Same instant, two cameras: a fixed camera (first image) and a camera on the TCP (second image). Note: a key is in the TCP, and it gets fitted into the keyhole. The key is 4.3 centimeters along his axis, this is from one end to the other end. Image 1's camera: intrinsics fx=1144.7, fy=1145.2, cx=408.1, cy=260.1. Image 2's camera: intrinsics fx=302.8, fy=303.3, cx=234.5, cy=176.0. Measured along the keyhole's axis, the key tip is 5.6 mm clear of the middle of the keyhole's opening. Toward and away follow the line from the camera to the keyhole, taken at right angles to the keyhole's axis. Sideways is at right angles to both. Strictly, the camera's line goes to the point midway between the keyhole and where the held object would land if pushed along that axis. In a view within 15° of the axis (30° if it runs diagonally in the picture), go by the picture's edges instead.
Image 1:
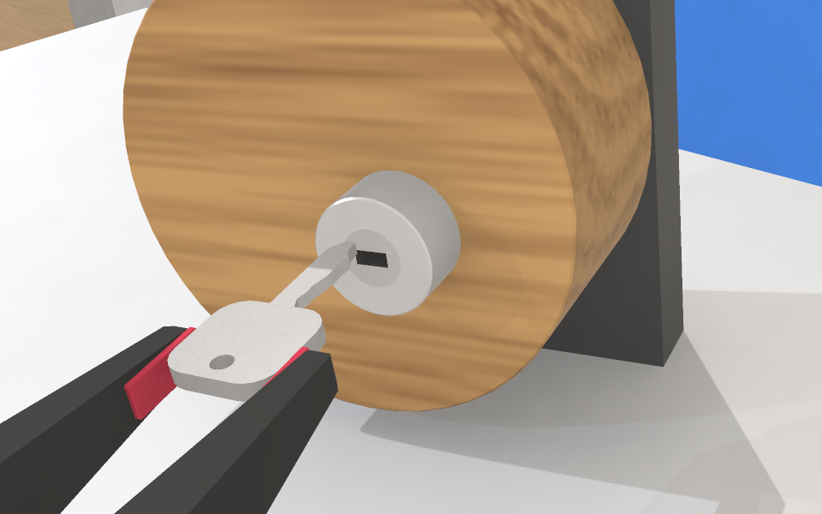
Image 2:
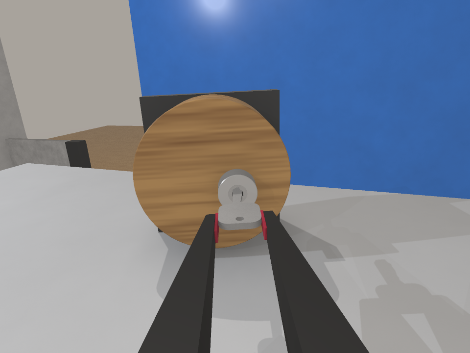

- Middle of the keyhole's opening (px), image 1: [371, 258]
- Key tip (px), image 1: [351, 247]
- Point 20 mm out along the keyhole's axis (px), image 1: [315, 312]
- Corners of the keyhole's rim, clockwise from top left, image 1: [354, 249], [386, 253], [388, 267], [357, 263]
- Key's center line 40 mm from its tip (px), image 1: [220, 375]
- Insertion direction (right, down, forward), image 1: [0.46, -0.46, 0.76]
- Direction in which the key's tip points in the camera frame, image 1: [0.47, -0.50, 0.73]
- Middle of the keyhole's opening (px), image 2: [237, 193]
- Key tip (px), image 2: [237, 189]
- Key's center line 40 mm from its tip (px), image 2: [240, 223]
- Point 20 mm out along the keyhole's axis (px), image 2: [239, 207]
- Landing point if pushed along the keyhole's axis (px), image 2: [237, 186]
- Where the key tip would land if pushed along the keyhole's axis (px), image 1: [367, 233]

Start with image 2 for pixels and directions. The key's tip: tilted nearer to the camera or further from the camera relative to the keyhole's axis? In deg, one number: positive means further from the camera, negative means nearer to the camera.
-3

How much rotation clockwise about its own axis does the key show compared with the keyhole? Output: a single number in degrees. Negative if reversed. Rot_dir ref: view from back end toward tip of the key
-1

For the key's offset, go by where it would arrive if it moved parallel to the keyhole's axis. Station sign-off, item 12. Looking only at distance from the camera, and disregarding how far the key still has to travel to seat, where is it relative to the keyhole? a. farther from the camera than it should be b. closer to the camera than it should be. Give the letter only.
b

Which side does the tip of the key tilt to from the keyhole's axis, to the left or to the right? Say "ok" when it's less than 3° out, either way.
ok

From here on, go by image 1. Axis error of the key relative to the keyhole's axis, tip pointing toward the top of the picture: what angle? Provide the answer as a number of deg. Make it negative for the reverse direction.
+1
